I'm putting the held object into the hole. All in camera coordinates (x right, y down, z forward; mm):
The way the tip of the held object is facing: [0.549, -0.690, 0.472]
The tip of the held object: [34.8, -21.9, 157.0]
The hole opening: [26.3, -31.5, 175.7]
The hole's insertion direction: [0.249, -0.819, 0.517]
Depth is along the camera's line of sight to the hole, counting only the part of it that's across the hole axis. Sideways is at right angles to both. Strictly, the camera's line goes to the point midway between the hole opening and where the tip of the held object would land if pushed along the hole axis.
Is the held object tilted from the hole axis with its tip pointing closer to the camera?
No
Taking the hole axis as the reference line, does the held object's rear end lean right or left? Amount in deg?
Left, 19 degrees
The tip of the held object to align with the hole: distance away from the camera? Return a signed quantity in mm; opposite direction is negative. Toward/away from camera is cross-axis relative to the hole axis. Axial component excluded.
10.5
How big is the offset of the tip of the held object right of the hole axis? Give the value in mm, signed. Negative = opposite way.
12.8
